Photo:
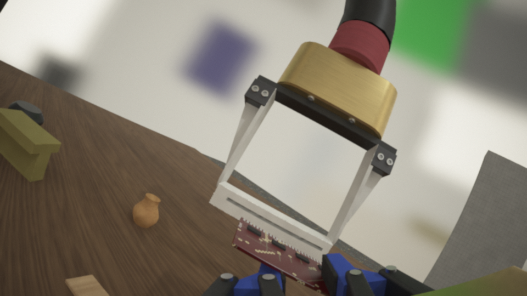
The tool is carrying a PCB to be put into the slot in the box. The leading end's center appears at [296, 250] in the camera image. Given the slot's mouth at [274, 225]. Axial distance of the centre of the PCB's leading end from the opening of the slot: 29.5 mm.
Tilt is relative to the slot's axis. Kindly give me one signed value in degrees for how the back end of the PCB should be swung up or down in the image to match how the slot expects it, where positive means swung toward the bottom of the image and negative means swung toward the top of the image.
-2°
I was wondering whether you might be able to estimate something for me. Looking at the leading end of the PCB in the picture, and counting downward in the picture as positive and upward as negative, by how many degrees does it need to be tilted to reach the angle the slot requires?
+2°
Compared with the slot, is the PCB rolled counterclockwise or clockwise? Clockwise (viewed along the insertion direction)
clockwise
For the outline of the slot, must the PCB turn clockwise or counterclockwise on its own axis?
counterclockwise
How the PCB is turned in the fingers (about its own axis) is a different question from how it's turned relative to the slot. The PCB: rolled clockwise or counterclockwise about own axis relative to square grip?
clockwise
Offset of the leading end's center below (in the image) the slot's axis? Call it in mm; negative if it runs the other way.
7
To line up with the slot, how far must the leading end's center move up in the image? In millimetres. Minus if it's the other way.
7
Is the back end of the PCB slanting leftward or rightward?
It slants rightward.
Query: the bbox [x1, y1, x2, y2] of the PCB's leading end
[242, 218, 345, 277]
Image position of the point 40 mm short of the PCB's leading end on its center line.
[307, 285]
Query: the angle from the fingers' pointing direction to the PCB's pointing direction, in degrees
0 degrees
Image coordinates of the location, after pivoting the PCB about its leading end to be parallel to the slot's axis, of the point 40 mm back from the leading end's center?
[299, 281]
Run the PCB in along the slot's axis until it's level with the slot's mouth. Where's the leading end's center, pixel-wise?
[295, 235]
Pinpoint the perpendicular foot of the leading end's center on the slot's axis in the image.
[272, 238]
